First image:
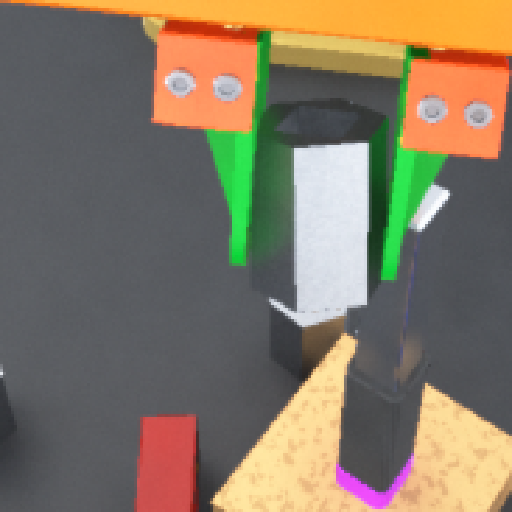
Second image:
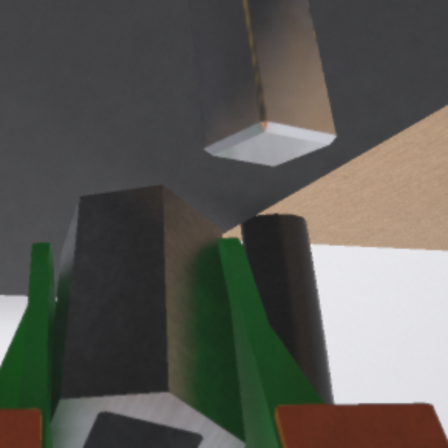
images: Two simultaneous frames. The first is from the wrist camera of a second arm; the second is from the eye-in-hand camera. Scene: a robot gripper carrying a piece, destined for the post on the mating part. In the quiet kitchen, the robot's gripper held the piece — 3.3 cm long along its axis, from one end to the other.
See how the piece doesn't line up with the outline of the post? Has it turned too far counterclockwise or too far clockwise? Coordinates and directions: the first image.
counterclockwise

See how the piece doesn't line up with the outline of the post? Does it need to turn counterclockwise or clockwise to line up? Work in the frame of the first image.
clockwise

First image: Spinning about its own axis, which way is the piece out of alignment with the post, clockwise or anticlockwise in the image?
It's out anticlockwise.

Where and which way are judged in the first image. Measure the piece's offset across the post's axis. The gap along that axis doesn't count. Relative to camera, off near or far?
Near

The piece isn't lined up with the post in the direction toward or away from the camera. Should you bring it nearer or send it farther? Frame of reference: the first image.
Farther

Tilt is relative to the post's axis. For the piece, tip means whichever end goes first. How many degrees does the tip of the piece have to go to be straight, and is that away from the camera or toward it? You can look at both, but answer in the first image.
28.6°, away from the camera

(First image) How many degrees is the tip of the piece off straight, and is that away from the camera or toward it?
28.6°, toward the camera

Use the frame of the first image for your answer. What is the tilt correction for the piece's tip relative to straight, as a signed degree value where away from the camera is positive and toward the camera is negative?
+28.6°

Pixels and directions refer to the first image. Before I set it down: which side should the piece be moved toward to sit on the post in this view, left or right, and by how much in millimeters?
Right, 16.4 millimeters

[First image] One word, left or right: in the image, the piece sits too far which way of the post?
left

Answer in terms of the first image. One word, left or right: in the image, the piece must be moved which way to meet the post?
right

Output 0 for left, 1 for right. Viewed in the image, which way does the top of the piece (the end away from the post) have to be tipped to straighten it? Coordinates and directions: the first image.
1

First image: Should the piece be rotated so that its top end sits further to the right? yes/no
yes

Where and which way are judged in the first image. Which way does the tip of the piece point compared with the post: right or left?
Right
